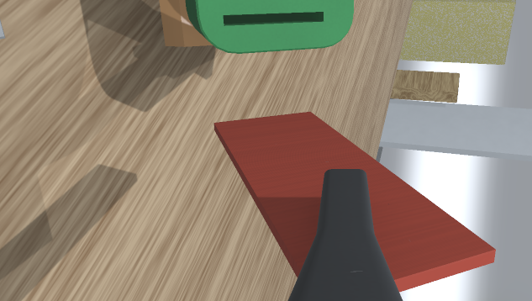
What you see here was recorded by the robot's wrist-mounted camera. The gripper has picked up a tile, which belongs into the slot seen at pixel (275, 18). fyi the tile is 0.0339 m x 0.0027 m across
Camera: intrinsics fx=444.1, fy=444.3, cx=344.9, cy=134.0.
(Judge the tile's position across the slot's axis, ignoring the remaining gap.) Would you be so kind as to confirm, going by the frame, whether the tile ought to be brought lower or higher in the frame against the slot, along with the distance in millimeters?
Higher, 34 mm

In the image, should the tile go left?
No
